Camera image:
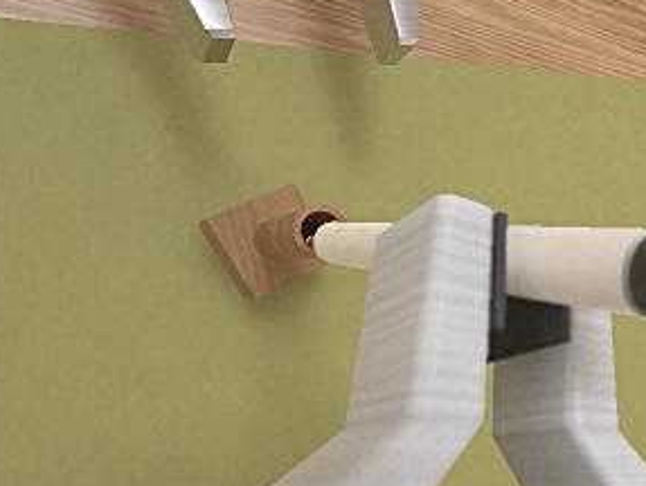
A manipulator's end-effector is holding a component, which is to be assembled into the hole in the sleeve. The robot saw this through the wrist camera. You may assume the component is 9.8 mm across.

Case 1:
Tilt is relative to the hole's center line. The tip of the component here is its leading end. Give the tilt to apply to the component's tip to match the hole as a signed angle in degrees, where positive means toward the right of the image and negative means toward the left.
+3°
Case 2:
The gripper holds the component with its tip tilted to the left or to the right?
The tip is tilted to the left.
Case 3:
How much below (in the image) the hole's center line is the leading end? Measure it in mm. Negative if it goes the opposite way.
2.8
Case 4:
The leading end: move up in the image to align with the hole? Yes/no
Yes
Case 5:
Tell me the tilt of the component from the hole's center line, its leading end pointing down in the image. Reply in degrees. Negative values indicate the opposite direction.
-4
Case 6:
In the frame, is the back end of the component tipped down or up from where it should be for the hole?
down
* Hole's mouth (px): (322, 230)
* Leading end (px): (308, 240)
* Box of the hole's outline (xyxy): [300, 210, 342, 250]
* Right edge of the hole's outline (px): (342, 231)
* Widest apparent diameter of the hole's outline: 43 px
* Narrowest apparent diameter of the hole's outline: 39 px
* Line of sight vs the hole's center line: 14 deg
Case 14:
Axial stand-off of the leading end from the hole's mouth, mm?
Can't tell exactly from nearly end-on: probably 0 to 11 mm. A side view would settle it.
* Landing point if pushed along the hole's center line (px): (305, 240)
